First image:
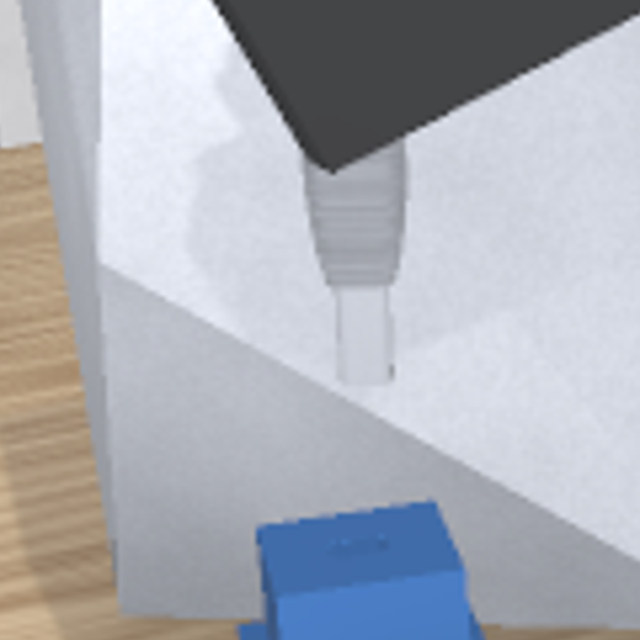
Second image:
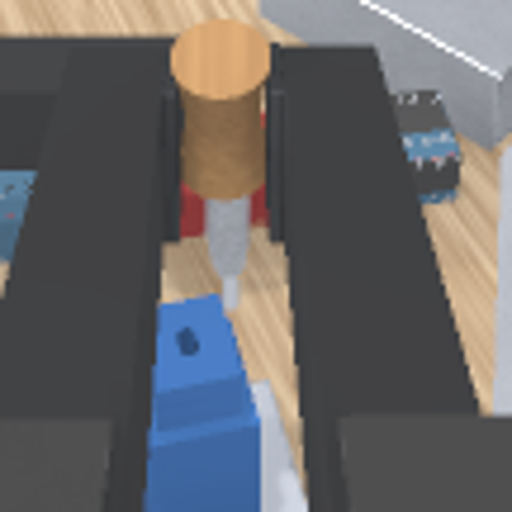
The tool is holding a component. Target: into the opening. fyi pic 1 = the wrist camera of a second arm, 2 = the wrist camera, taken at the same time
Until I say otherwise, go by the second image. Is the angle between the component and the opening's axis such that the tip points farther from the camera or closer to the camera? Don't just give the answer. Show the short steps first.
Tip at (230, 298)
30 mm back along its center line: (224, 142)
If it were straight, that would be at (229, 136)
The difference has a component of 5.6 px closer to the camera
At about 6.51 px/mm, that's 5.6 / 6.51 = 0.9 mm
Its upper end leans asin(0.9 / 30) = 2° that way, so its tip points farther from the camera
So: farther
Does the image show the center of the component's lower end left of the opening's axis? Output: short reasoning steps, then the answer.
Tip at (230, 298), opening at (188, 341)
Gap along the axis ≈ 10.6 mm
Pushed straight in, it lands at (231, 348)
Its miss has a component of 43.0 px right
Scale that way ≈ 7.65 px/mm
Offset = 43.0 / 7.65 = 5.6 mm
So: no
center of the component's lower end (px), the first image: (367, 380)
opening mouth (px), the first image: (357, 546)
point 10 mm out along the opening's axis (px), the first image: (346, 420)
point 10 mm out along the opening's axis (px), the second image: (186, 294)
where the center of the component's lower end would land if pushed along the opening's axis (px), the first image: (378, 511)
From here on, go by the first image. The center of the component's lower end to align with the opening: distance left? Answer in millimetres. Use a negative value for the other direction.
1.7
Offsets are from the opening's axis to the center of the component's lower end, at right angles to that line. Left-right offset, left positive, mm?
-1.7 mm
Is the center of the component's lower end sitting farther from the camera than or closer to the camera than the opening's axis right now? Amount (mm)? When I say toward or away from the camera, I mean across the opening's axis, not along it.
5.5 mm farther
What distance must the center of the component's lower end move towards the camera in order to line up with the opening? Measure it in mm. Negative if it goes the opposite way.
5.5
